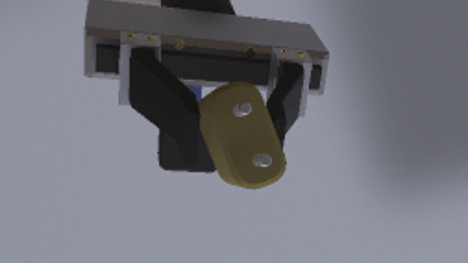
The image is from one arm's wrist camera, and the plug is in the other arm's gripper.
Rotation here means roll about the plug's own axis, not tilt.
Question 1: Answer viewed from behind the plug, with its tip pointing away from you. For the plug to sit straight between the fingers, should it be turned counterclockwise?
Yes
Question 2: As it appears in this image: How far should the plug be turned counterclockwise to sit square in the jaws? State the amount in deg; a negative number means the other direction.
-23
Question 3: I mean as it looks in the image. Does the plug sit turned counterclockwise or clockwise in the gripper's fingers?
Counterclockwise
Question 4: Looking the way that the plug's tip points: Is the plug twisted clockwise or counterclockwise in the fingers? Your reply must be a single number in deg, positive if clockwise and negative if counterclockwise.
+23
